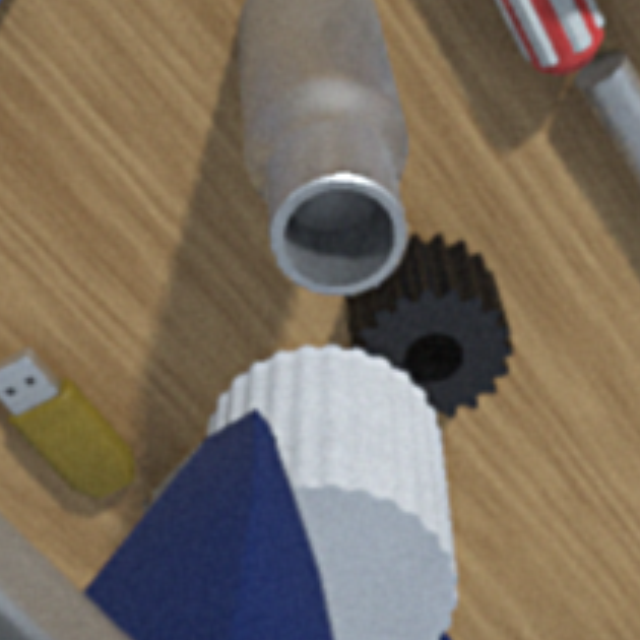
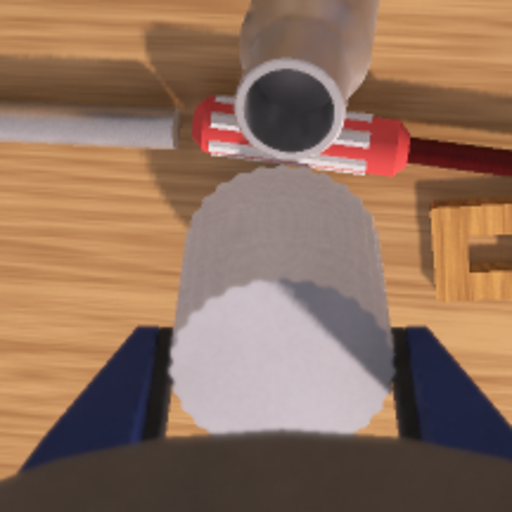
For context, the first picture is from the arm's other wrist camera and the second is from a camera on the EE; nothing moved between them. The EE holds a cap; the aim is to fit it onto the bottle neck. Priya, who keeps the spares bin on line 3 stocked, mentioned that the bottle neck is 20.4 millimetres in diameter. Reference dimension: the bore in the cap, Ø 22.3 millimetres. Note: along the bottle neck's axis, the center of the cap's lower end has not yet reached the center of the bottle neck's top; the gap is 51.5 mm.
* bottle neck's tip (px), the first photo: (339, 238)
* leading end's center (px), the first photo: (323, 447)
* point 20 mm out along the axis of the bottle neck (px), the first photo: (350, 313)
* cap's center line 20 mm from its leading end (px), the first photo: (322, 551)
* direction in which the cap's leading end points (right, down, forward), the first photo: [0.00, -0.56, 0.83]
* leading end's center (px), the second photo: (282, 251)
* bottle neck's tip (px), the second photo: (288, 111)
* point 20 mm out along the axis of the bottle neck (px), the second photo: (275, 164)
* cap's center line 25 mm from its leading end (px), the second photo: (282, 360)
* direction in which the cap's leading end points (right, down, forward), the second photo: [0.00, -0.56, 0.83]
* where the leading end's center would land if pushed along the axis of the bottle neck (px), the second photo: (316, 95)
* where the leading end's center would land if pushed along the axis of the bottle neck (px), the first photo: (300, 227)
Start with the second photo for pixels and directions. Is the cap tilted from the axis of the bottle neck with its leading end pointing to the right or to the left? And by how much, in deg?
left, 7°
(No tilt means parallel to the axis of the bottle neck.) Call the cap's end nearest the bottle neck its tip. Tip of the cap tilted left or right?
Left
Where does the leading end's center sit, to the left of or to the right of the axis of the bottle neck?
right
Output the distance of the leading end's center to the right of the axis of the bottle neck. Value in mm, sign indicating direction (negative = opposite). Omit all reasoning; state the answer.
4.1
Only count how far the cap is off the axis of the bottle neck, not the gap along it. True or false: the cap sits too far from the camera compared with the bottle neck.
False
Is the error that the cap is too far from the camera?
No
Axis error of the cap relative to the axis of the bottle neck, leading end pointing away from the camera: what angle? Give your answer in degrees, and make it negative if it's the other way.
2
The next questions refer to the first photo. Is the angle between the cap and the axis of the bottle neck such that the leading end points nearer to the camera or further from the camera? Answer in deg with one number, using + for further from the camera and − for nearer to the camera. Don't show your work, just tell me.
6
